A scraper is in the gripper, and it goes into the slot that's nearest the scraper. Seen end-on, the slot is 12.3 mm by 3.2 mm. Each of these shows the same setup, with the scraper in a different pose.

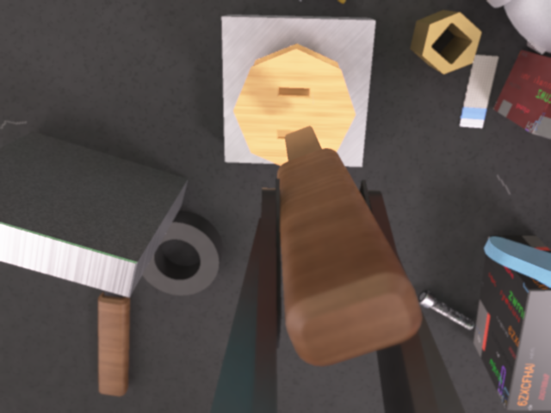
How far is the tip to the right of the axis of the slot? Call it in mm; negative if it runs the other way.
2.3

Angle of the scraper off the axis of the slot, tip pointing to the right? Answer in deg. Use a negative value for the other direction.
-4

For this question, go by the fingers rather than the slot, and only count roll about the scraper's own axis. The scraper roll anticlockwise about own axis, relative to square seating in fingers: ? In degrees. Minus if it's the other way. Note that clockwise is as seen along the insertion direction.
22

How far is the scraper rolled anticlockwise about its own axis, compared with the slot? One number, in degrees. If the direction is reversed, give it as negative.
22

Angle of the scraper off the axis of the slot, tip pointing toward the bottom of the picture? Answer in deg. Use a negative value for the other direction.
4

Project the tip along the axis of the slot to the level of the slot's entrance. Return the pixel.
[298, 125]

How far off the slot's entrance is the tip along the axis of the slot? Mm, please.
8.7 mm

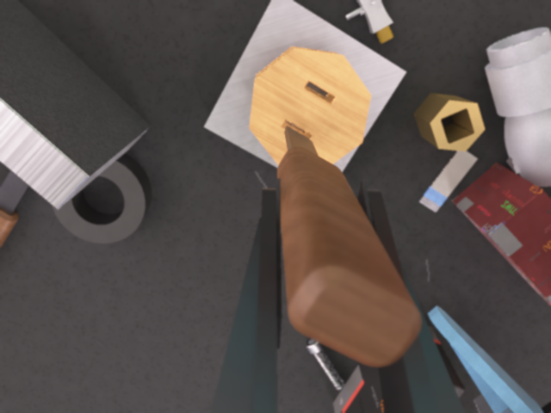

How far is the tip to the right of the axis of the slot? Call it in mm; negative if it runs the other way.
-0.2

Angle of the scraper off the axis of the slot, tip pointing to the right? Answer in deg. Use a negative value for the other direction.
0

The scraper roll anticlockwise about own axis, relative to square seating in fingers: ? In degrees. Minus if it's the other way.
-29

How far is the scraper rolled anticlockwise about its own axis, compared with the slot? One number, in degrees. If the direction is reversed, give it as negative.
0

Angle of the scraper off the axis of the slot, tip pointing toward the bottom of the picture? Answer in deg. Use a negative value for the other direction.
0

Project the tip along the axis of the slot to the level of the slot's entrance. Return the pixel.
[296, 131]

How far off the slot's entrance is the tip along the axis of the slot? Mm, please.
Can't tell exactly from nearly end-on: roughly 0 to 10 mm. A look from the side would settle it.

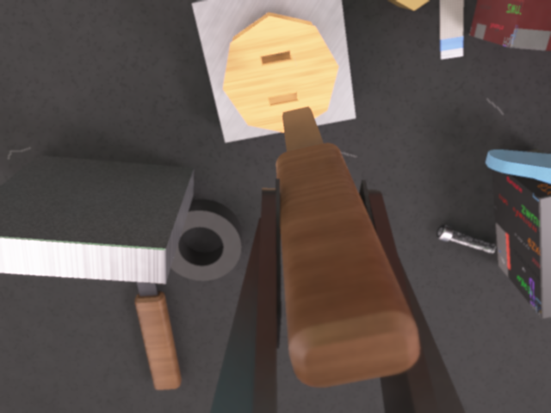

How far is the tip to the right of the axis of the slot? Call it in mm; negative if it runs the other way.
4.0

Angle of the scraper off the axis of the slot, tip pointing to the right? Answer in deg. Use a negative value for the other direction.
0

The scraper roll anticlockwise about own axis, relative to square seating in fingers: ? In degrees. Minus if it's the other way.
14

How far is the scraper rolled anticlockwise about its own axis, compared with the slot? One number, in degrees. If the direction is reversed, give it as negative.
2

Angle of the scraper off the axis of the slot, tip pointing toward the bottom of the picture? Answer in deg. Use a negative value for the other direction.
0

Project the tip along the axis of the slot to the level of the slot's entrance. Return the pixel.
[292, 97]

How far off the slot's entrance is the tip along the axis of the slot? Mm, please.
Can't tell exactly from nearly end-on: roughly 8 to 31 mm. A look from the side would settle it.

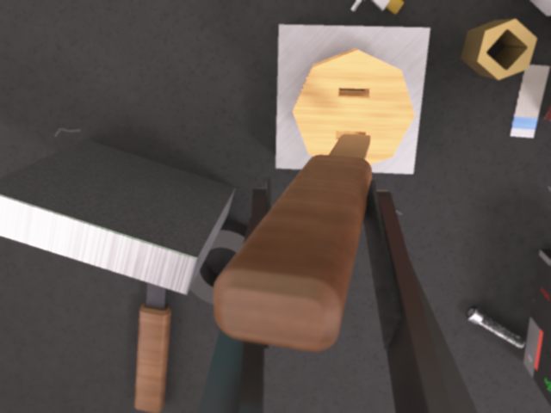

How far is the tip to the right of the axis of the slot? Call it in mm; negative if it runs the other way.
1.5

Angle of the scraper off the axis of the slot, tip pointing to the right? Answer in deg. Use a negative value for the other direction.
9

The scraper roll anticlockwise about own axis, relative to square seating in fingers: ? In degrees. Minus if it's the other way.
0

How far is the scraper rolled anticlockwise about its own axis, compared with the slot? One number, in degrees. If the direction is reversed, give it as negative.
0

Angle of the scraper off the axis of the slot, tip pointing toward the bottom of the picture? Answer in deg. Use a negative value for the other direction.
1

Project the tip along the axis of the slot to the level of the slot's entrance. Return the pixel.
[355, 129]

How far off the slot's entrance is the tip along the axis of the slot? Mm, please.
Can't tell exactly from nearly end-on: roughly 0 to 20 mm. A look from the side would settle it.
